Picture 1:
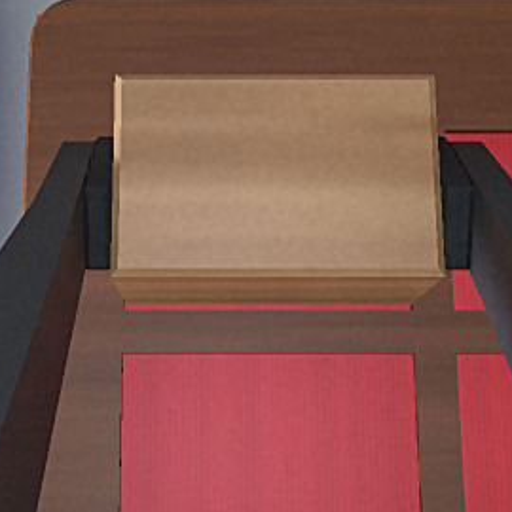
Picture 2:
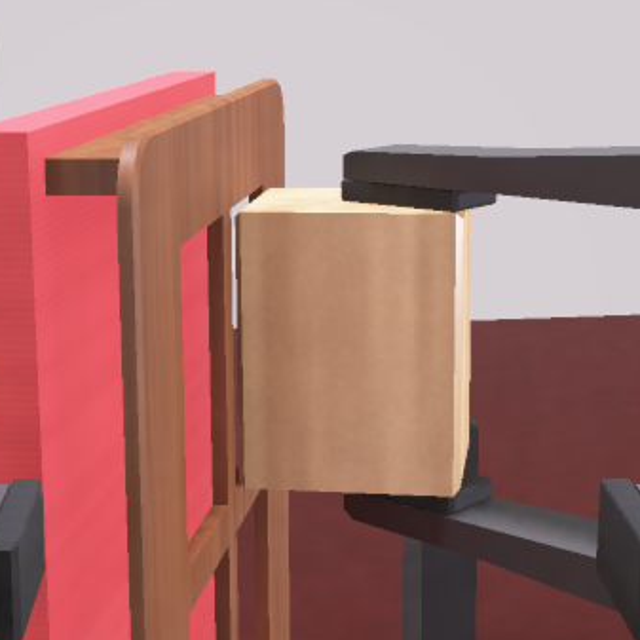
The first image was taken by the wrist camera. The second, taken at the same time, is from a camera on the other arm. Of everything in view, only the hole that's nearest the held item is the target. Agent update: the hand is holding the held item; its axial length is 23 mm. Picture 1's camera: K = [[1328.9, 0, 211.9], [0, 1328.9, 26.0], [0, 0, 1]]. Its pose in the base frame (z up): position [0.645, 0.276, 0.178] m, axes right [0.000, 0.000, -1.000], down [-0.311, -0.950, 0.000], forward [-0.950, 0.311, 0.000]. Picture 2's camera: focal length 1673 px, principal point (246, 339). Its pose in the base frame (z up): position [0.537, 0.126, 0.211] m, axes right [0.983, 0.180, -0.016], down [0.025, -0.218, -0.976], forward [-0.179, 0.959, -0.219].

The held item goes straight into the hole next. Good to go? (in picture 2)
Yes. It's lined up and straight, so push it straight in.
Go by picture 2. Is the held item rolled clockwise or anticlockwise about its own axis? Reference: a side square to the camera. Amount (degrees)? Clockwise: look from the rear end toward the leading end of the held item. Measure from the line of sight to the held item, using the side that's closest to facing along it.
13° anticlockwise
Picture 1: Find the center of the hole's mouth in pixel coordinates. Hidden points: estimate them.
(266, 218)
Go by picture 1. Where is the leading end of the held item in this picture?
(266, 216)
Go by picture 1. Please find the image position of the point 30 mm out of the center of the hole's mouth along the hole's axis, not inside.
(280, 156)
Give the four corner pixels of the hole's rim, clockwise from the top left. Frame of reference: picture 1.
(126, 130), (404, 130), (413, 310), (123, 310)
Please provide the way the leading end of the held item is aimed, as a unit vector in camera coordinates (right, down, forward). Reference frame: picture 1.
[0.00, 0.31, 0.95]
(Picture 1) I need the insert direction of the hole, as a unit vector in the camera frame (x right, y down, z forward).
[0.00, 0.31, 0.95]
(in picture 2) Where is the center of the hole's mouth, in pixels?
(250, 333)
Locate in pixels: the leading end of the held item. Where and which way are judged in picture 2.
(251, 333)
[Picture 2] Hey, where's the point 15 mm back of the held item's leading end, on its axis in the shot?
(389, 336)
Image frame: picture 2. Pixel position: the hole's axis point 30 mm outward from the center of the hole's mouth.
(529, 340)
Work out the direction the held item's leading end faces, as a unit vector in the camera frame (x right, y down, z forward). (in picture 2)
[-0.98, -0.02, 0.18]
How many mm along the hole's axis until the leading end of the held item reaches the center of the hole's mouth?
0 mm
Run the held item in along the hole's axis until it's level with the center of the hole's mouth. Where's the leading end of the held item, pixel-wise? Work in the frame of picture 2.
(250, 333)
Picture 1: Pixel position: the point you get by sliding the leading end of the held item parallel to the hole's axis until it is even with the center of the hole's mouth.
(266, 217)
